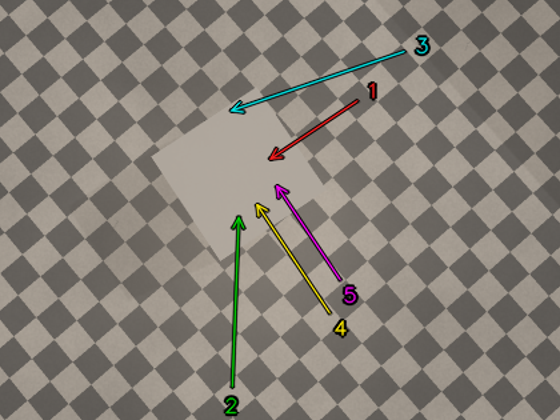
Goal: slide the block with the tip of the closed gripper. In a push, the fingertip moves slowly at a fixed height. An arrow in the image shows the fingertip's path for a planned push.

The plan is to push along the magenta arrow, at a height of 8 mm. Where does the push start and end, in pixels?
From (340, 279) to (277, 186)

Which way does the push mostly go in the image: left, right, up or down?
up

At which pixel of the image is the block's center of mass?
(239, 177)

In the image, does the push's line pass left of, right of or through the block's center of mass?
Right of it

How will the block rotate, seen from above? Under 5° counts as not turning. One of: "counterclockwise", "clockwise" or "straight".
counterclockwise
